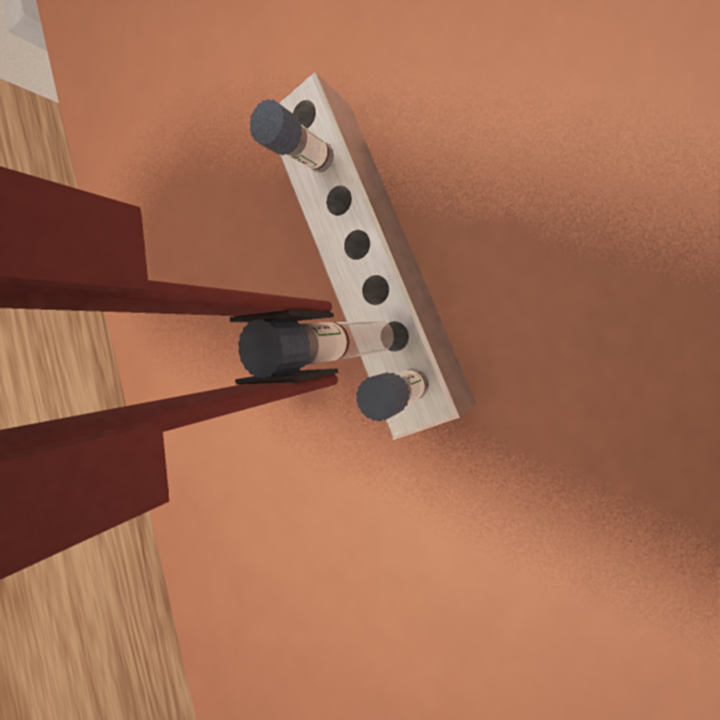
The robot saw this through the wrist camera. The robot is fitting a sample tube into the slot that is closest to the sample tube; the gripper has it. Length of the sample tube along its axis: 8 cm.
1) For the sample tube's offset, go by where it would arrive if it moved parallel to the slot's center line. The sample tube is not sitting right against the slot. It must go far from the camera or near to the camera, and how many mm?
Near to the camera, by 1.2 mm.

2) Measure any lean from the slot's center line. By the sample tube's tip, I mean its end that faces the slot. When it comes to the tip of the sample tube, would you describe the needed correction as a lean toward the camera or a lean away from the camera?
Away
